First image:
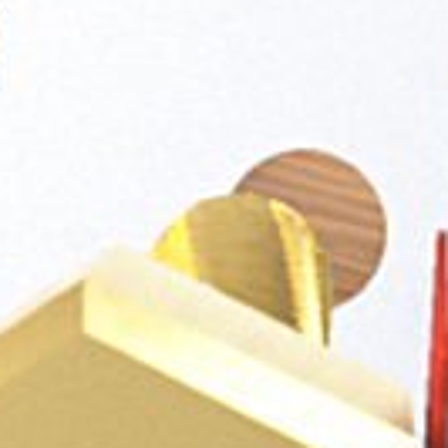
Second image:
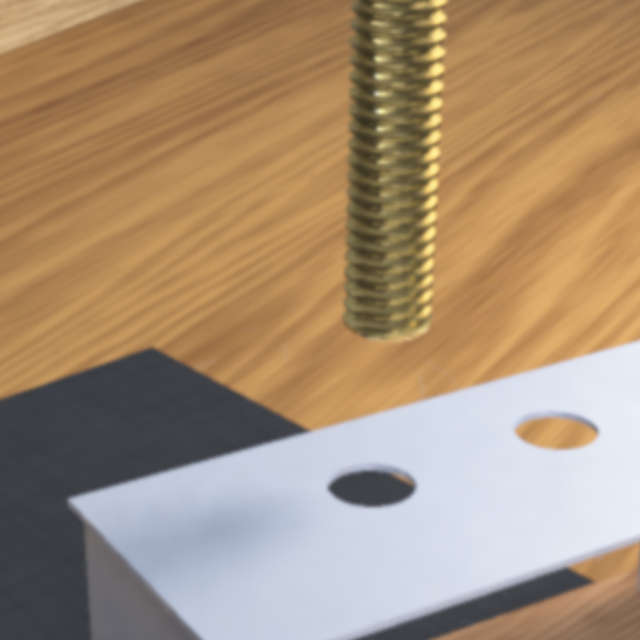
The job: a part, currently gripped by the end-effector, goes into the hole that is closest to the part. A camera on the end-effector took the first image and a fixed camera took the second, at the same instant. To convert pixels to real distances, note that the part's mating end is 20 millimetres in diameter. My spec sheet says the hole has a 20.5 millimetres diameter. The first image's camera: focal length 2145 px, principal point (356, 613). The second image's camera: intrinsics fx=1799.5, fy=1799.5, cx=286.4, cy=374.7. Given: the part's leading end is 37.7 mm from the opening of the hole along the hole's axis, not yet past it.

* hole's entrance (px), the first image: (304, 233)
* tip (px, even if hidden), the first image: (239, 285)
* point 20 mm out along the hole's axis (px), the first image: (300, 257)
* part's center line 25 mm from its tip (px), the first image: (225, 322)
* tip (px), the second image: (386, 323)
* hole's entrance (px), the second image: (371, 484)
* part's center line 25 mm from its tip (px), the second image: (390, 217)
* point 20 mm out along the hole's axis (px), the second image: (372, 406)
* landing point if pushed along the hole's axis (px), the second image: (384, 473)
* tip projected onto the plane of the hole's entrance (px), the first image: (255, 235)
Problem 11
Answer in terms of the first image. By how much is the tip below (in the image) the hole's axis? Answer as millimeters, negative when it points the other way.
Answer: 0
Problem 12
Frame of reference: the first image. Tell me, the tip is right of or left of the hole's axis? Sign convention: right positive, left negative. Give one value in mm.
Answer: -6
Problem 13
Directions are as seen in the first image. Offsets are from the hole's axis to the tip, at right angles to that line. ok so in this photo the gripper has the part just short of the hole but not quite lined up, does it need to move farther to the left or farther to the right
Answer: farther to the right
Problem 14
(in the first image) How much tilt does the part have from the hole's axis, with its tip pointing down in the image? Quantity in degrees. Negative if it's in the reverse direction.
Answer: 1
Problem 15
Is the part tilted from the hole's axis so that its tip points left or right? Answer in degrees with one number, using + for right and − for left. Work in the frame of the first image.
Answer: 0
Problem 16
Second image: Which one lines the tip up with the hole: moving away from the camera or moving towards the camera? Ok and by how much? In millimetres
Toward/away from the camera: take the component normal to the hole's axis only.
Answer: 5 mm towards
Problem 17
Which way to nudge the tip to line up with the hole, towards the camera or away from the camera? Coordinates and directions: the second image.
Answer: towards
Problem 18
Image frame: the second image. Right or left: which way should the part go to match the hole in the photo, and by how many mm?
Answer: Left, 3 mm
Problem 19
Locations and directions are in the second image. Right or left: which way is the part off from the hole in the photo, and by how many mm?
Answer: Right, 3 mm
